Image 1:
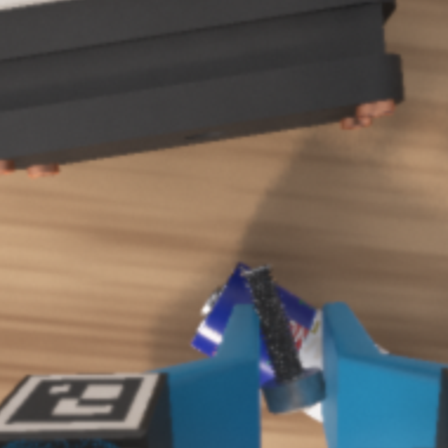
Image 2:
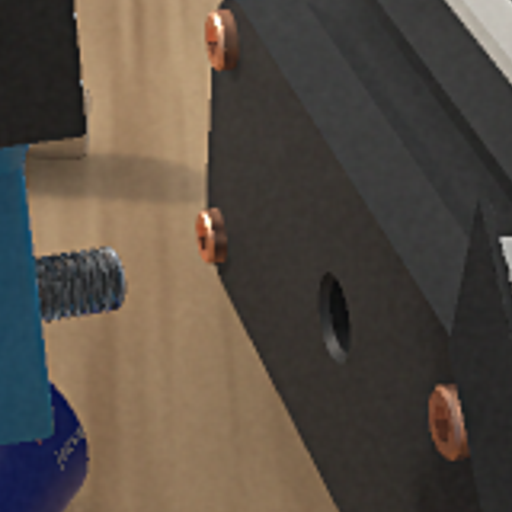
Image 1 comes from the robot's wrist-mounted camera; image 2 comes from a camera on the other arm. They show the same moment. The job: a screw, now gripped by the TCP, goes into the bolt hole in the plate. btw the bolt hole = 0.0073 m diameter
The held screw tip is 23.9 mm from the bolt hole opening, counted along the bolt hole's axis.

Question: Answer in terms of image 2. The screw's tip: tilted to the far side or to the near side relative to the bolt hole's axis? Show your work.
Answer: If it were straight, the screw would be seen about 78° from end-on
It's seen about 67° from end-on
Its rear end leans 78 - 67 = 11° to the near side, so its tip points to the far side
Answer: far side

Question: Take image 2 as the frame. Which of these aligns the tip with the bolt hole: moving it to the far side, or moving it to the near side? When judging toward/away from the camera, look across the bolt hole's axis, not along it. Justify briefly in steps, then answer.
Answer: Image 2: tip at (113, 278), bolt hole at (334, 317)
Image 1: tip at (256, 268), bolt hole at (207, 135)
Let g be the gap along the axis, d the offset away from image 2's camera, and s the offset downward in image 2
s ≈ -6.7 mm
In image 2 it looks 18.8 mm out along the axis: 0.95 g + 0.31 d + 0.01 s = 18.8
In image 1 it looks 4.6 mm across the axis (right is positive): -0.74 d + 0.67 s = 4.6
Solving: g = 23.9 mm, d = -12.3 mm
Answer: far side
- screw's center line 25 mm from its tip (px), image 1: (297, 400)
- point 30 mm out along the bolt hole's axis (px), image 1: (234, 295)
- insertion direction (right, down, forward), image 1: [-0.14, -0.95, -0.28]
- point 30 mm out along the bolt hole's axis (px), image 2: (33, 364)
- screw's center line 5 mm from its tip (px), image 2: (61, 286)
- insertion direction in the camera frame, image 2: [0.97, -0.15, 0.18]
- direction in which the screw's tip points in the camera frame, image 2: [0.92, -0.17, 0.36]
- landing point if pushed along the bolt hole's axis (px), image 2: (365, 240)
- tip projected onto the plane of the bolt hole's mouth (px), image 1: (234, 124)

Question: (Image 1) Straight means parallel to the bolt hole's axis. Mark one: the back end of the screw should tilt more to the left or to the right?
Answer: left

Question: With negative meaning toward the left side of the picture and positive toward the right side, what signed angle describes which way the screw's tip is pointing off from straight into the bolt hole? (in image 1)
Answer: -9°
